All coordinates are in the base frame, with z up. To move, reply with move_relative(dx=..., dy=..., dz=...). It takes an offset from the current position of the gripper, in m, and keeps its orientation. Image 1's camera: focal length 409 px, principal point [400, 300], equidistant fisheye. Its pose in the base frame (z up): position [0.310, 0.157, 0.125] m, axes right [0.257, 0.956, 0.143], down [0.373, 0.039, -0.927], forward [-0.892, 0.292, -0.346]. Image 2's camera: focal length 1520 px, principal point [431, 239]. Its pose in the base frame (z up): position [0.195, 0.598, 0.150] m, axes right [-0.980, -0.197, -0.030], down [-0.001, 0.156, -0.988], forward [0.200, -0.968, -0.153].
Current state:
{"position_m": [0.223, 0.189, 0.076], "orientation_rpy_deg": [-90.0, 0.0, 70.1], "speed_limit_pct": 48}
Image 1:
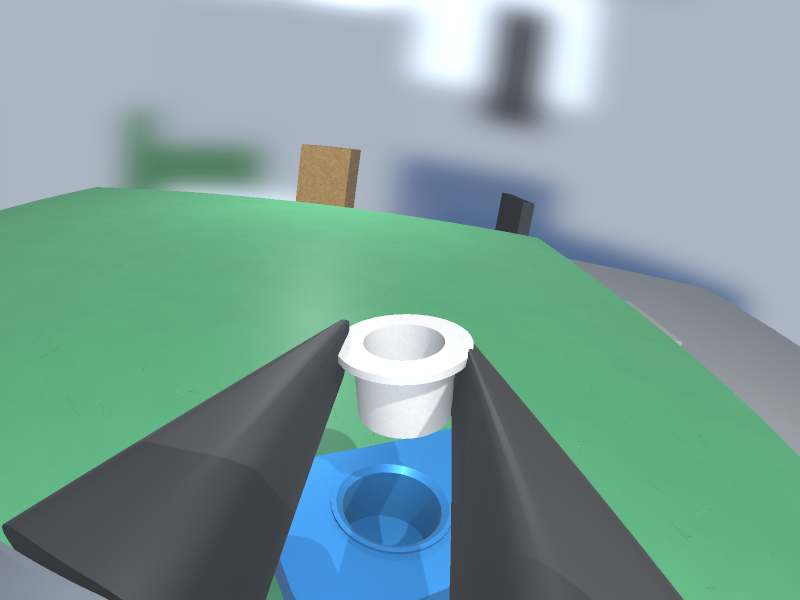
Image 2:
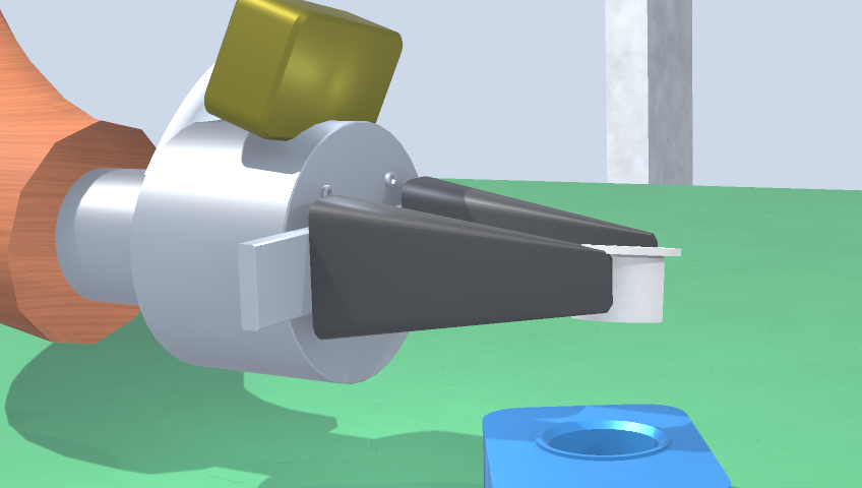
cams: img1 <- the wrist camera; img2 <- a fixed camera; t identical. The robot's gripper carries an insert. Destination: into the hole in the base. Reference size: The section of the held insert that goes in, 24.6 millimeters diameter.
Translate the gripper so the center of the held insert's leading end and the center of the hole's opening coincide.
move_relative(dx=0.004, dy=0.000, dz=-0.033)
